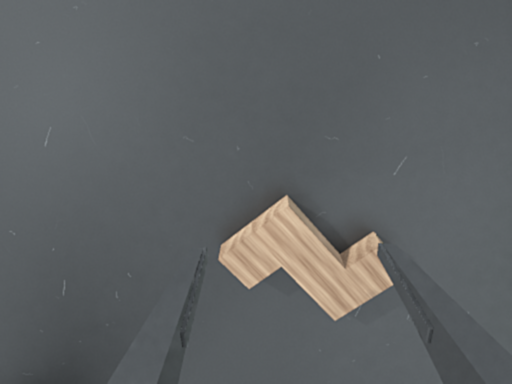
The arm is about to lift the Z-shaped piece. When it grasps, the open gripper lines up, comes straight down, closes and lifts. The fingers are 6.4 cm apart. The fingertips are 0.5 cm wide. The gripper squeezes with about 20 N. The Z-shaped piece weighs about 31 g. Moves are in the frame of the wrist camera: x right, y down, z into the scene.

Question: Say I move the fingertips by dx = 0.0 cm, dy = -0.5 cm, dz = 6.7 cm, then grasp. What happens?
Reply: It slips out as the fingers close.
